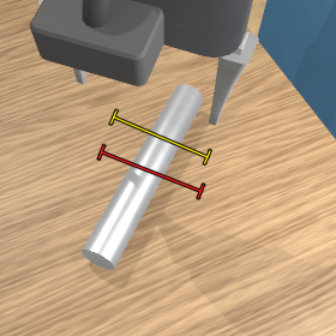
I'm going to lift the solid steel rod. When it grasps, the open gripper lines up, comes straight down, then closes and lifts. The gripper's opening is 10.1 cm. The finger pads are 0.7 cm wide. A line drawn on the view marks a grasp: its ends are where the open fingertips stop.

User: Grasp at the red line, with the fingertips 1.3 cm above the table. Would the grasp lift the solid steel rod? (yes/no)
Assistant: yes
